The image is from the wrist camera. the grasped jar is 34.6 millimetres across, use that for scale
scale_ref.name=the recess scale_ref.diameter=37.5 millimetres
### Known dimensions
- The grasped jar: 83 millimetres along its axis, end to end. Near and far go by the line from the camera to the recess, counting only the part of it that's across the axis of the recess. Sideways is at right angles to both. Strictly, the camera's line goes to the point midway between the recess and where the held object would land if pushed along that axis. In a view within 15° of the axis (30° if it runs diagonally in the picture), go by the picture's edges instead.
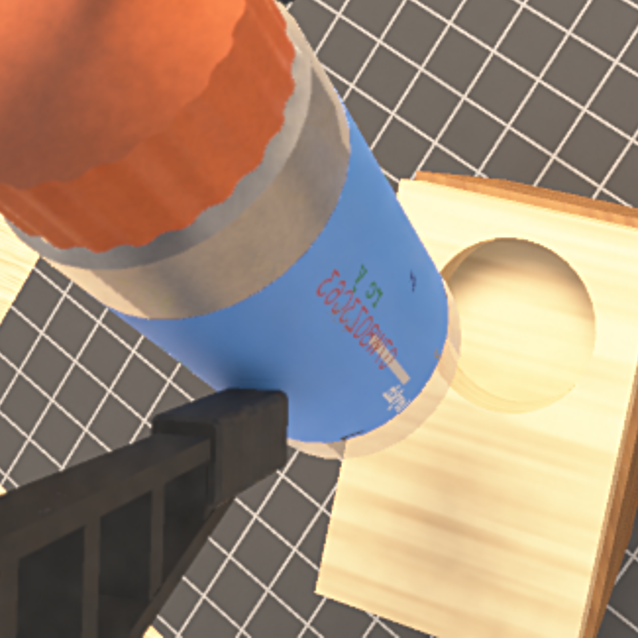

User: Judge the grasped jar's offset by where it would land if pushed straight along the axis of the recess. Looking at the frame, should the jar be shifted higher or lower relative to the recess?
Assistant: Lower

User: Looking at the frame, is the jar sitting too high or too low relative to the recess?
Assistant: Too high

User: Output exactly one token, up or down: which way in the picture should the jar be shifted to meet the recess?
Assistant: down

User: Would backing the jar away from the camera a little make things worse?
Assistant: Yes

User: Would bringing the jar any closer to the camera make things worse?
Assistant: No

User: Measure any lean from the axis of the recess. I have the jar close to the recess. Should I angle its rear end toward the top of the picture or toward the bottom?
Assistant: Bottom

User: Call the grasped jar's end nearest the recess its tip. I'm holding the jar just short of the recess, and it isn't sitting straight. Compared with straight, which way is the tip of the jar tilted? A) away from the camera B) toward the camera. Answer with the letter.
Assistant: A
